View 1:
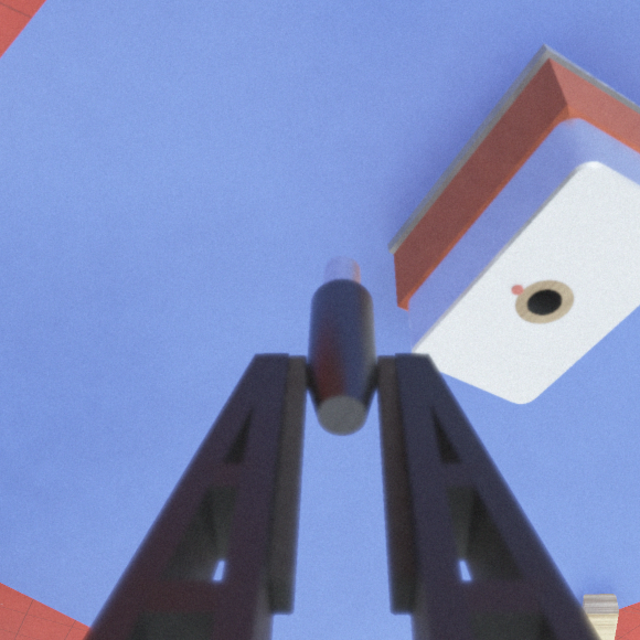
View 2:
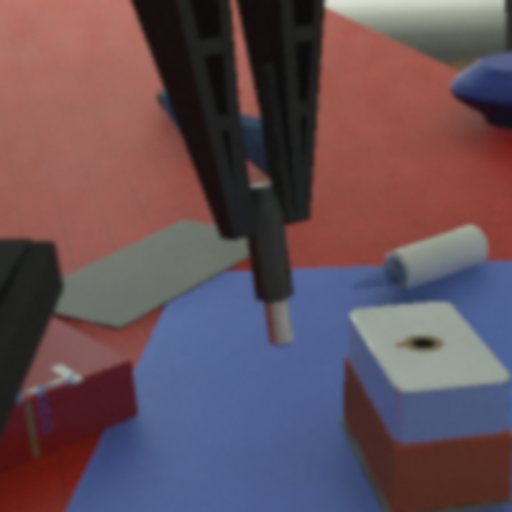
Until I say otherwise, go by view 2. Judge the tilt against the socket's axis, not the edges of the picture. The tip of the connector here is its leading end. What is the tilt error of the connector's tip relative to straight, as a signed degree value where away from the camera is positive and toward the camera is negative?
-8°

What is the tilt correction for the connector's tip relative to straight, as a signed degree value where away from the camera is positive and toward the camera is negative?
+8°

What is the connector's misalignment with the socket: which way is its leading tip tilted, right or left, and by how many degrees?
Right, 8 degrees

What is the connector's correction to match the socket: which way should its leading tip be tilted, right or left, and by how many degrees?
Left, 8 degrees

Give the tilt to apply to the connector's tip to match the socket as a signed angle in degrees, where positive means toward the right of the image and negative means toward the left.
-8°

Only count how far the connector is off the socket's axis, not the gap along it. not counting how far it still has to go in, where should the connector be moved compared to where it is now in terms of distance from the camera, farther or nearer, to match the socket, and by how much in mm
farther, 14.9 mm

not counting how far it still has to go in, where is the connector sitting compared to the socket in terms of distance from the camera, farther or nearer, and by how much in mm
nearer, 14.9 mm

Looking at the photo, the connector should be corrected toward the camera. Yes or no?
No

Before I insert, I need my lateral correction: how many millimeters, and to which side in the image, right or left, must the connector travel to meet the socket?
32.3 mm, right

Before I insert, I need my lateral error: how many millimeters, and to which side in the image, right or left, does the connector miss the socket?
32.3 mm, left

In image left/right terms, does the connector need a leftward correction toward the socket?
No
